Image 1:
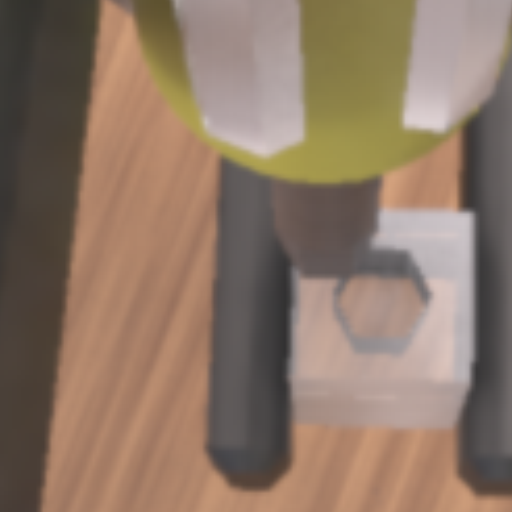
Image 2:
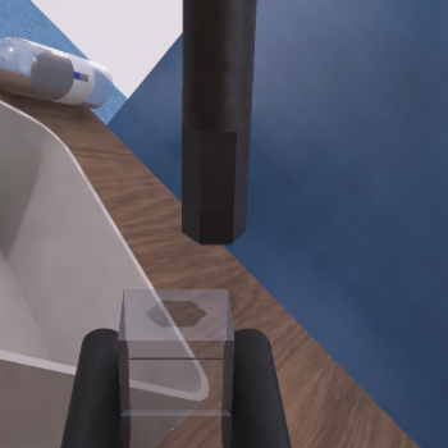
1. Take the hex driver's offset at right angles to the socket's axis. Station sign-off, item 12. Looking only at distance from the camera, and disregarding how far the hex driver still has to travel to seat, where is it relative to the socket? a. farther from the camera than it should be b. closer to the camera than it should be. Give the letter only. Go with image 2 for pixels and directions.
b

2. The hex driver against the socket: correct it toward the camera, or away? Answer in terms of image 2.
away

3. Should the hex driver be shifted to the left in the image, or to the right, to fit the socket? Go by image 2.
It should be shifted to the left.

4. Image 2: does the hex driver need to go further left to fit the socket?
yes

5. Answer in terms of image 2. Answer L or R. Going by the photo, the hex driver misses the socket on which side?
R
